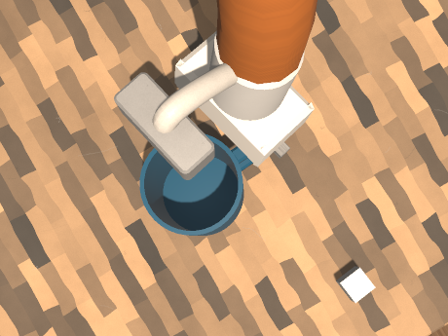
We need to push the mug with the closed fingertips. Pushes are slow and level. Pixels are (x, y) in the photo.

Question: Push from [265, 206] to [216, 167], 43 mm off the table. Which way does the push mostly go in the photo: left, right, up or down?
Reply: left

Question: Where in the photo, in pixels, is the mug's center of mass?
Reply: [203, 186]

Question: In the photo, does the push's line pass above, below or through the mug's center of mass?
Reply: Above it

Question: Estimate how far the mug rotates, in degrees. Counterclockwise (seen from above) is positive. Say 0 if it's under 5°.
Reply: 38
